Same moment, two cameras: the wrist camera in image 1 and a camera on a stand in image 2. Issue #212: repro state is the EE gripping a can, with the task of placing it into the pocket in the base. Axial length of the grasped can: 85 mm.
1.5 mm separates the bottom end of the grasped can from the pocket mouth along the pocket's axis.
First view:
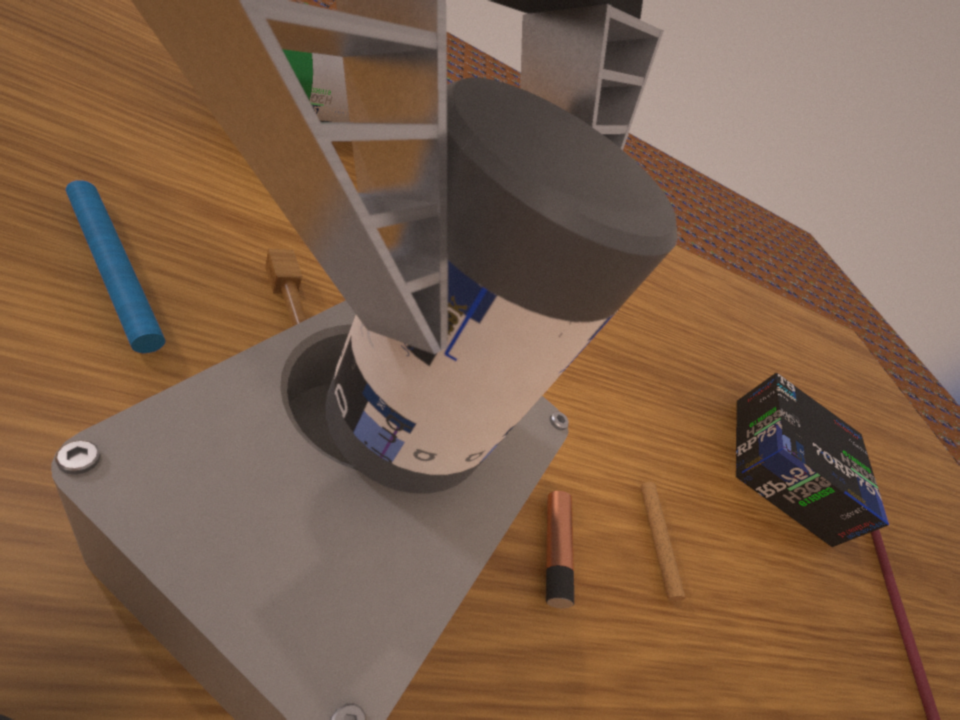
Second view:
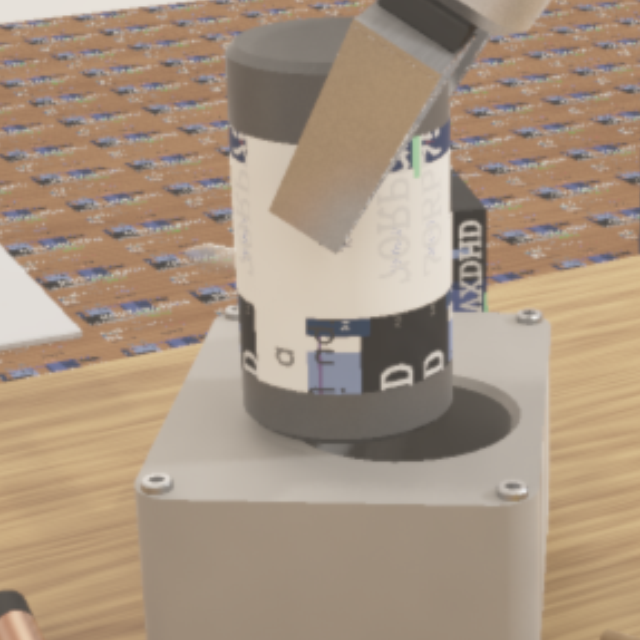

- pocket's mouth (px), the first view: (377, 391)
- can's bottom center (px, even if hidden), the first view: (409, 419)
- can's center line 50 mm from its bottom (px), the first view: (483, 297)
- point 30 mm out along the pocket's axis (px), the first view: (410, 323)
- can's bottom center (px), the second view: (348, 405)
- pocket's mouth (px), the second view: (404, 414)
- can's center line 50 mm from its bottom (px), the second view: (341, 196)
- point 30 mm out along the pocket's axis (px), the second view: (401, 290)
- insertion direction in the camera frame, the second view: [0.00, 0.92, 0.40]
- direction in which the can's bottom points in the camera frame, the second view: [0.00, 0.92, 0.40]
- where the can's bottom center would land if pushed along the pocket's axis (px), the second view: (348, 411)
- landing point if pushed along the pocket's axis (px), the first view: (407, 422)
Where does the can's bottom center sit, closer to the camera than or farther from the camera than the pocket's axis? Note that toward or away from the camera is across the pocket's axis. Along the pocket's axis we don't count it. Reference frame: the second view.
farther
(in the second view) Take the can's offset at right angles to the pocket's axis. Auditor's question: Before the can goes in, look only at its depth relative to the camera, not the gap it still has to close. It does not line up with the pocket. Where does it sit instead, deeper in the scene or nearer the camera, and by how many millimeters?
Deeper in the scene, 2.5 mm
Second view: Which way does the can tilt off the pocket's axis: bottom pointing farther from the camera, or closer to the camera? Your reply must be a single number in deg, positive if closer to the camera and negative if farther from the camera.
0
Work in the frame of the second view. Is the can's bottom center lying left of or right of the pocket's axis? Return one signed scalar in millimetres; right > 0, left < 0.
-12.7
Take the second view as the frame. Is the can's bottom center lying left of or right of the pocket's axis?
left
